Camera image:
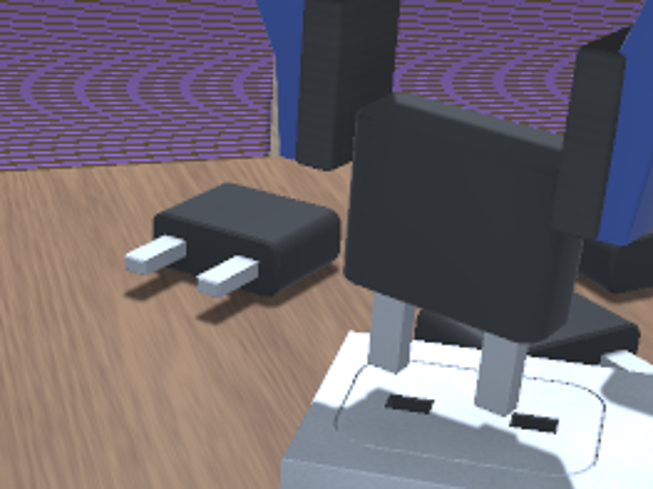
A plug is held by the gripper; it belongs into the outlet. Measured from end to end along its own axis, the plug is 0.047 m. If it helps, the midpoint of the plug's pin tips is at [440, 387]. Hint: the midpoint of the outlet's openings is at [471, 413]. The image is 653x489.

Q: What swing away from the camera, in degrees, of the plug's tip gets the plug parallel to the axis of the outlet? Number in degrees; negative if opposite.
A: -4

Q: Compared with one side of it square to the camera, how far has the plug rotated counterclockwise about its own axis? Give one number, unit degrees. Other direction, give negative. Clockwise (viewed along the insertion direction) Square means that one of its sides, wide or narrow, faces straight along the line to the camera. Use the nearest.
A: -27

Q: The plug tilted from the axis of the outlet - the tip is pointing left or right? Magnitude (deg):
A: 1° left

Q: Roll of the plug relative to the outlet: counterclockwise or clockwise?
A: clockwise

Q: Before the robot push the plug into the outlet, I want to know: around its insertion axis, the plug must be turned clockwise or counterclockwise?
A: Counterclockwise

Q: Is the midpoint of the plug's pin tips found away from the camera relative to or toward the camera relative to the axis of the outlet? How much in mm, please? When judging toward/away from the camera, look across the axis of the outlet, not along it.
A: 0.7 mm away
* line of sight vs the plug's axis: 59°
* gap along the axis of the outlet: 4.1 mm
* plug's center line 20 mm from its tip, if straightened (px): [452, 281]
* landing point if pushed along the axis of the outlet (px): [437, 407]
